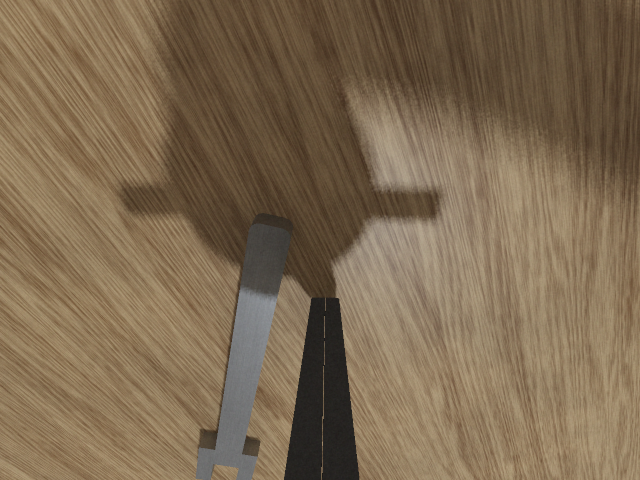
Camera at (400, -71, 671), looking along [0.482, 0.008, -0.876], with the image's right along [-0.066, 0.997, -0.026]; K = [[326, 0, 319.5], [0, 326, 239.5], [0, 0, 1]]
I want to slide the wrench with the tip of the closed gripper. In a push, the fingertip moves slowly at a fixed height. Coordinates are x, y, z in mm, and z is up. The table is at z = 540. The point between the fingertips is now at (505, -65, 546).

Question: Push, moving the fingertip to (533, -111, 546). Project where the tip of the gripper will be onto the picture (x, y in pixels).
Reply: (233, 338)

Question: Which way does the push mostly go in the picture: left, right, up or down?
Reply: left

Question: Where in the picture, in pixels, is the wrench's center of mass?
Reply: (240, 392)

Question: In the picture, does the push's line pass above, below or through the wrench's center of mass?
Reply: Above it

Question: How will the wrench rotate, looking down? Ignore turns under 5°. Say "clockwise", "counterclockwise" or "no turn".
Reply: counterclockwise

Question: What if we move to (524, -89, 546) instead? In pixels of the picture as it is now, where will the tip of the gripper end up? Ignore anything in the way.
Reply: (274, 329)

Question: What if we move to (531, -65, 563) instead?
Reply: (320, 370)
